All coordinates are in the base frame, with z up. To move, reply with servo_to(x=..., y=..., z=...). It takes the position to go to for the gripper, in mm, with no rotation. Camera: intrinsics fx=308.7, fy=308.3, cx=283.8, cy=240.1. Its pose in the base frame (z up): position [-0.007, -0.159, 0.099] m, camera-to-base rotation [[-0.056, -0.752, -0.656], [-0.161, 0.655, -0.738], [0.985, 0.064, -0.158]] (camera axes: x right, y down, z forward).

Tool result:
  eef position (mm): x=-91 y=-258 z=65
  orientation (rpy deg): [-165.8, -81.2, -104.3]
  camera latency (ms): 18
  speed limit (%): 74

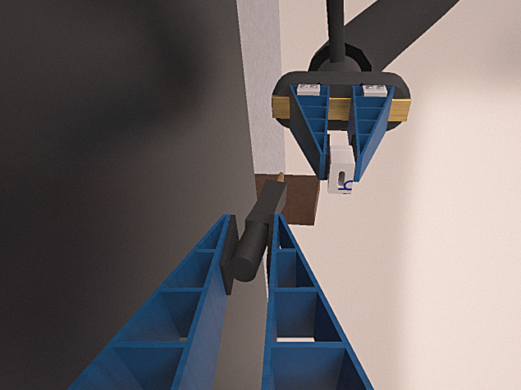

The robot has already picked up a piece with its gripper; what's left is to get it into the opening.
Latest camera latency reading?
18 ms
